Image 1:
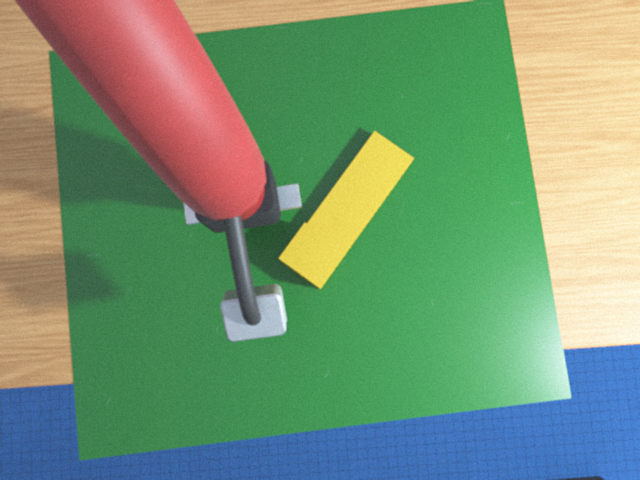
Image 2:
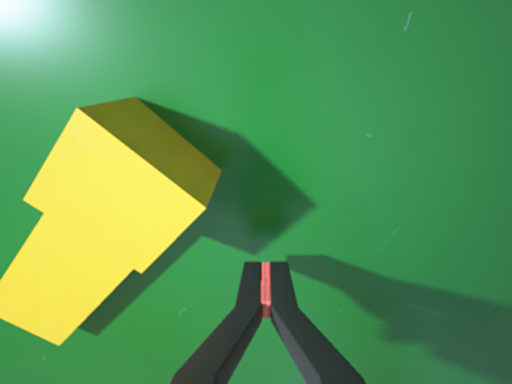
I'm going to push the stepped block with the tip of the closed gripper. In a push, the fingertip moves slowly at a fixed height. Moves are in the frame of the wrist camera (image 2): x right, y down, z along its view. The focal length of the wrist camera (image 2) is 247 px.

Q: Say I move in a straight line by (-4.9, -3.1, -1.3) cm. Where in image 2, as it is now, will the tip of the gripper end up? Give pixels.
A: (159, 211)

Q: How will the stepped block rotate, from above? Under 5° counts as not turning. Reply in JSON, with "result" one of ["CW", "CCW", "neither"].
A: {"result": "CCW"}
